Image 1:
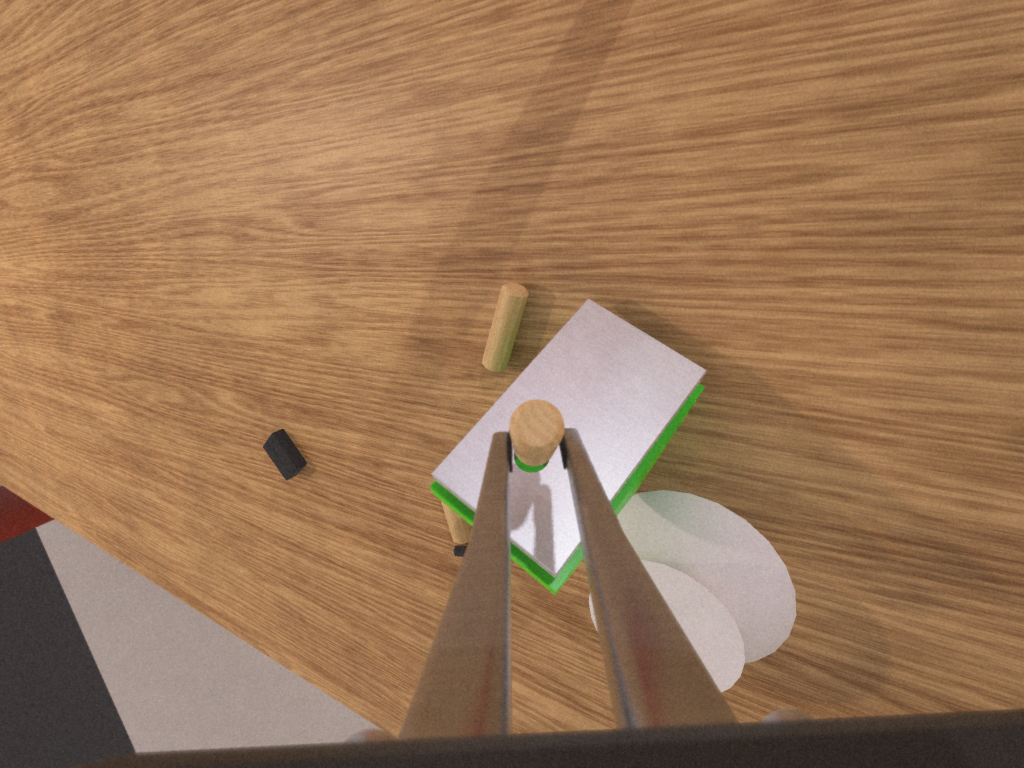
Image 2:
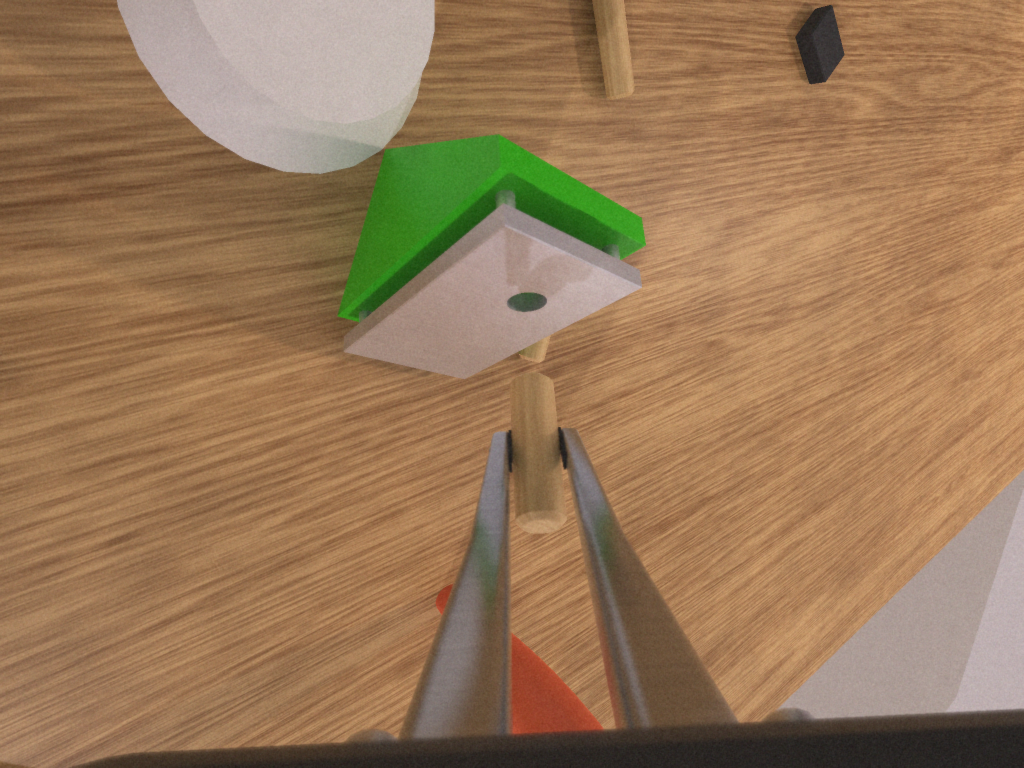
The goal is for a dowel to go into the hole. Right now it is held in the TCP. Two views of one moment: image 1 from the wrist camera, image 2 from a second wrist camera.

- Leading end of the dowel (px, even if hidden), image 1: (534, 445)
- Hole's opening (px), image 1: (531, 455)
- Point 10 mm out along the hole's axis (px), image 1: (531, 444)
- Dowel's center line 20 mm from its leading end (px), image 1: (535, 437)
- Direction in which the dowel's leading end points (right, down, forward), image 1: [0.02, 0.21, 0.98]
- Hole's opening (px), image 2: (526, 302)
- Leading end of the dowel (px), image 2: (531, 381)
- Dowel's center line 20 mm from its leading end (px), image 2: (535, 446)
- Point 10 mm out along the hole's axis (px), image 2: (528, 332)
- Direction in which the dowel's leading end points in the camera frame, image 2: [-0.04, -0.82, 0.57]
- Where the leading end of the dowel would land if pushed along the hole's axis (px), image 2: (524, 290)
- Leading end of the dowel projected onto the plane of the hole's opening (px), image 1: (534, 475)

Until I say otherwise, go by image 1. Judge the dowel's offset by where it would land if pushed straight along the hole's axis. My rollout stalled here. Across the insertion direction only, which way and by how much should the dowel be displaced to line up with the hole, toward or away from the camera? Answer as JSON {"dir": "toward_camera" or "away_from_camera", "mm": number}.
{"dir": "away_from_camera", "mm": 7}

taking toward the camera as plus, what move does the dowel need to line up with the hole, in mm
-7 mm

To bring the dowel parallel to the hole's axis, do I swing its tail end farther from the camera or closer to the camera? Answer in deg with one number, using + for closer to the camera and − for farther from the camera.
-15.0

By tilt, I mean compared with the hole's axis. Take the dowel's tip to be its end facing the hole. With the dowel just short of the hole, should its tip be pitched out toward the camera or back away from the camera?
Out toward the camera

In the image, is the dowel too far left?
No

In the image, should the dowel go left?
Yes

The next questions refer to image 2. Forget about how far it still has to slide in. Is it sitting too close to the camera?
Yes
